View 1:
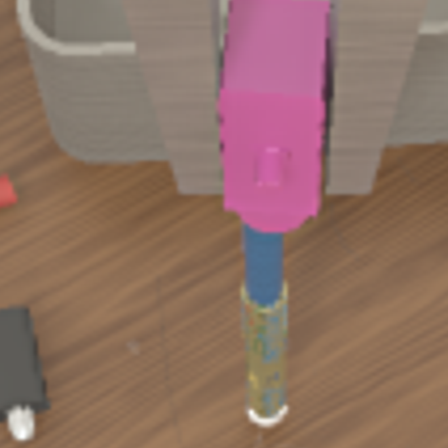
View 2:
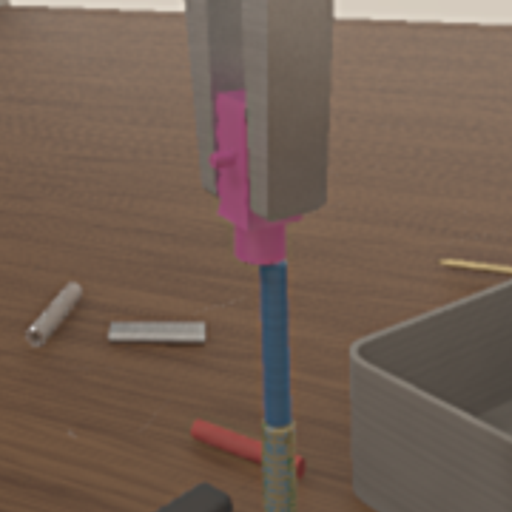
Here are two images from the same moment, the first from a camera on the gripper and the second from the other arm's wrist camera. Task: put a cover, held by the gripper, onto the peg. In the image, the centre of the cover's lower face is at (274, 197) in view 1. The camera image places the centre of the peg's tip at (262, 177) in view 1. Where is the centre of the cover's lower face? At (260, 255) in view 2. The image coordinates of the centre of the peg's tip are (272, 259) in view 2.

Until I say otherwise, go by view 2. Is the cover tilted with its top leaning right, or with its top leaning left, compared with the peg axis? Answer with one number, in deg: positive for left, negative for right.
-1
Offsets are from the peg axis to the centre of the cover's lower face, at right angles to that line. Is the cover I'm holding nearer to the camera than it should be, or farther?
It's nearer than it should be.
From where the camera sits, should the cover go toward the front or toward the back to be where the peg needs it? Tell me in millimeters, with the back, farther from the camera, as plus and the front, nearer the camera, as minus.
+4 mm
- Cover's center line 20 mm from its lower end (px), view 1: (275, 128)
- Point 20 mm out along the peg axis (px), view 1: (261, 109)
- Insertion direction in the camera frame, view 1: [0.00, 0.30, 0.95]
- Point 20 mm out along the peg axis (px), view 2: (270, 181)
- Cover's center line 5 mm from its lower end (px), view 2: (260, 235)
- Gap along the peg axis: 3 mm
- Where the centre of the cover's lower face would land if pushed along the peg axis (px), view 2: (260, 266)
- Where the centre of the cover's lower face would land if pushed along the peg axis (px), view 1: (274, 206)
